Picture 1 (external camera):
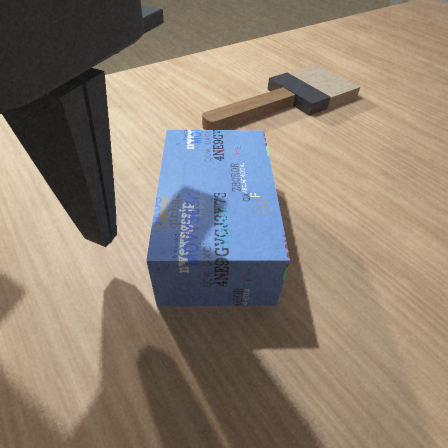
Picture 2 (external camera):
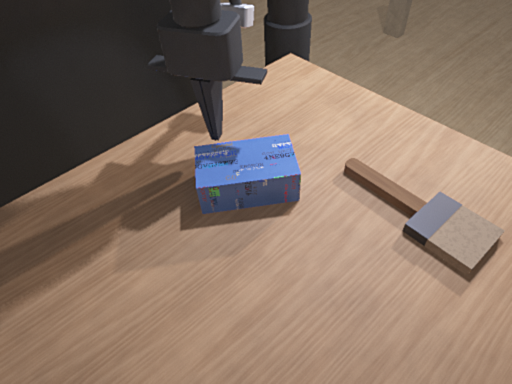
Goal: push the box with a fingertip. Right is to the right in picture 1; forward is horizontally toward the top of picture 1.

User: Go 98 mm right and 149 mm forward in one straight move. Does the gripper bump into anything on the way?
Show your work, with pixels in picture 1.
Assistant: Path of the gripper's tip: (101, 238) to (261, 106)
Height above the table: 27 mm to 27 mm
After 33 mm, a finger hits the box at (158, 182).
Answer: Yes.
